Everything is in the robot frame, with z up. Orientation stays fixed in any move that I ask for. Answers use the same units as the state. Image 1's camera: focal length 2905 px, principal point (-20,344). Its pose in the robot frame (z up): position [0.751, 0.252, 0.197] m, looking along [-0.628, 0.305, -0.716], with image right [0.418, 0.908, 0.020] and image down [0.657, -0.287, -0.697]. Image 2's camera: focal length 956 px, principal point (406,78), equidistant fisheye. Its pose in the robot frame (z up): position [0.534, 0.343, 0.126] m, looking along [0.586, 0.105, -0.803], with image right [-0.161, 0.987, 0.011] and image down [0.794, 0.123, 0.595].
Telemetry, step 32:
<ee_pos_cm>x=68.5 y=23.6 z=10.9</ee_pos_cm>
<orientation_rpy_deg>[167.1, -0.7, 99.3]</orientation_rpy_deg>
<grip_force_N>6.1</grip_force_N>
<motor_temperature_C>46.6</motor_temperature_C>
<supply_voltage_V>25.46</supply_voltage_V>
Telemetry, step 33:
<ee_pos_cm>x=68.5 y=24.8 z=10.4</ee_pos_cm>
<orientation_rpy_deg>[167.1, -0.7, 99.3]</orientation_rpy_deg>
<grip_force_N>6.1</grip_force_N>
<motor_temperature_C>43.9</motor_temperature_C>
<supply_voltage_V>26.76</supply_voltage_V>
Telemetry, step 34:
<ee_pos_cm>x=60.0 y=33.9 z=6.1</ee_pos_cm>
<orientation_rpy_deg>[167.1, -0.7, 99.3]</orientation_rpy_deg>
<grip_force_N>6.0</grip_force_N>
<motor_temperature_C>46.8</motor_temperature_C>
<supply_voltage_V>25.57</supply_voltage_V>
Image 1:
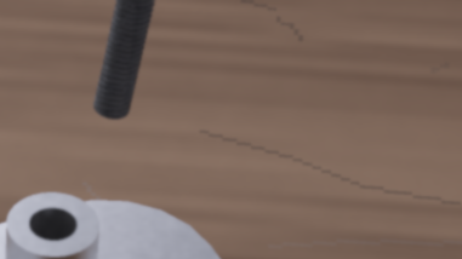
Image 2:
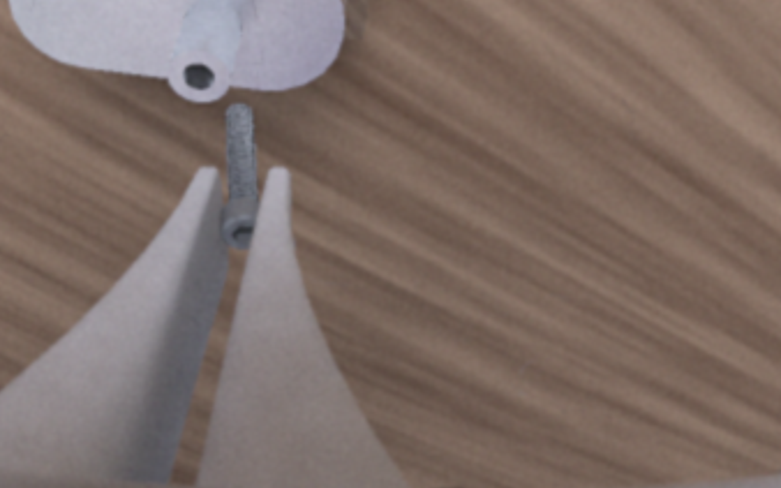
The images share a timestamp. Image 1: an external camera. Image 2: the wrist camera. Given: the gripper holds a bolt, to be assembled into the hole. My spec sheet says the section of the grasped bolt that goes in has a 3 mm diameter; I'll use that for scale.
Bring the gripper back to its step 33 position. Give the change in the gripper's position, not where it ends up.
x=8.5 y=-9.1 z=4.3
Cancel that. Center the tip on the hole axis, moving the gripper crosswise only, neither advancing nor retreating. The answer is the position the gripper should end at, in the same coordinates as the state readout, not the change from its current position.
x=60.2 y=33.3 z=6.1
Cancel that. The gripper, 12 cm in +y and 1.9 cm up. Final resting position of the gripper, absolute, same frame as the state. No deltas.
x=60.0 y=45.9 z=8.0
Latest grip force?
6.0 N
